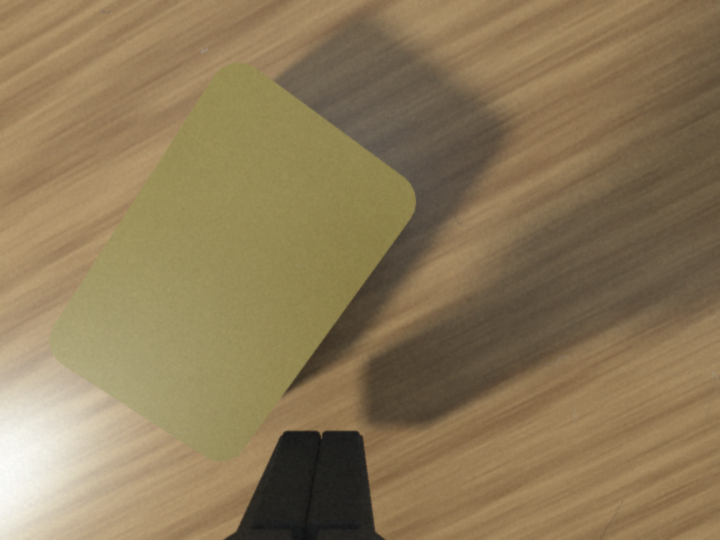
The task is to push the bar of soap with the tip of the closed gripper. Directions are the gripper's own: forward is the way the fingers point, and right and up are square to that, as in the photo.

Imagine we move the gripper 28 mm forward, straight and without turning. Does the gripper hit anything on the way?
Yes
